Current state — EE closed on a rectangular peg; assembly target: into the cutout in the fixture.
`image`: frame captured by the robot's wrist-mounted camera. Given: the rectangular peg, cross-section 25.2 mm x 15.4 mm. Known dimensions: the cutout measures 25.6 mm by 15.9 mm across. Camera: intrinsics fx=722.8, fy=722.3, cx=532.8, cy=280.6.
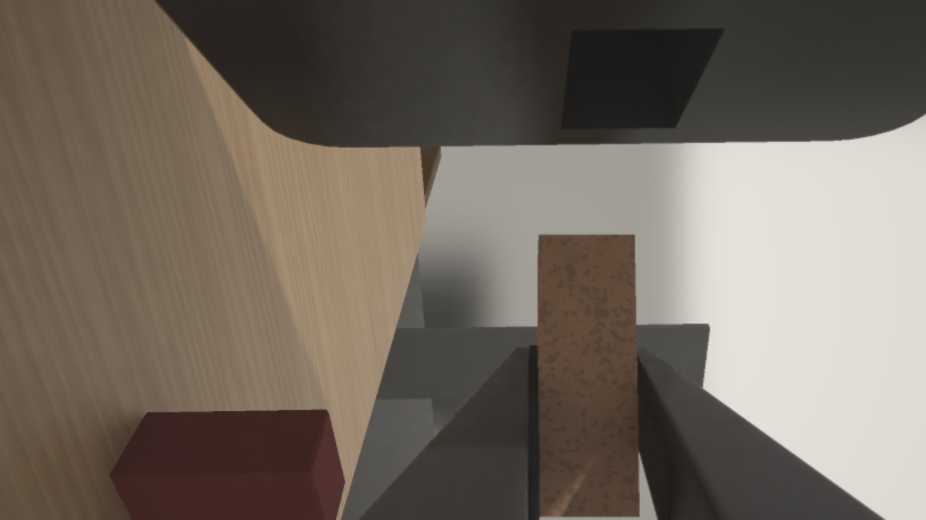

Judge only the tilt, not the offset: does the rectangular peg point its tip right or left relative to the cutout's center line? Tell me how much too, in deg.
1 degree right

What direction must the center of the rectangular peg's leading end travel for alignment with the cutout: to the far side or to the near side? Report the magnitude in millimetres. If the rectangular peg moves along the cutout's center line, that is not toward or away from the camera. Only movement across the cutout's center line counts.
43.1 mm to the near side

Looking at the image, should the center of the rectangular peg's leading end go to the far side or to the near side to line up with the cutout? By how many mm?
43.1 mm to the near side

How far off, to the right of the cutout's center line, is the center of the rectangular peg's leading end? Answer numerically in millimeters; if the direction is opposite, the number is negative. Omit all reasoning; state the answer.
-8.0

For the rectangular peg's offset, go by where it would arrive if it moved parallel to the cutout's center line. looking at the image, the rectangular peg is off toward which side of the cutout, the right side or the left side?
the left side

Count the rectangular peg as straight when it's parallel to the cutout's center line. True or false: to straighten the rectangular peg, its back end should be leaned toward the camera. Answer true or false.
true

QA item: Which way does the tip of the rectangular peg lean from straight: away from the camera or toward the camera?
The tip leans 4° toward the camera.

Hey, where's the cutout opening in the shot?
(631, 86)

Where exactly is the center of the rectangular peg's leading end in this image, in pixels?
(581, 247)

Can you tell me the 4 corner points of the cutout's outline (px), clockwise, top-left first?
(571, 30), (725, 28), (675, 128), (560, 129)

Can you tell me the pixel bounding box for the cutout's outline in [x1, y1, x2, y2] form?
[560, 28, 725, 129]

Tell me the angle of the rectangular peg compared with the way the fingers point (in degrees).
66

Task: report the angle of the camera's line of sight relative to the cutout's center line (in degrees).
64

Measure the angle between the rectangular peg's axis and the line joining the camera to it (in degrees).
80

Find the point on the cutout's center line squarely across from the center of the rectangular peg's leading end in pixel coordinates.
(634, 157)

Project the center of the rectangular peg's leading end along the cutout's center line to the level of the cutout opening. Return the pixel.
(579, 198)

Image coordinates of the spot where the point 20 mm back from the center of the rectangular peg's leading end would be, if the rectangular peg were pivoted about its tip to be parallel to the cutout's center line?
(585, 360)
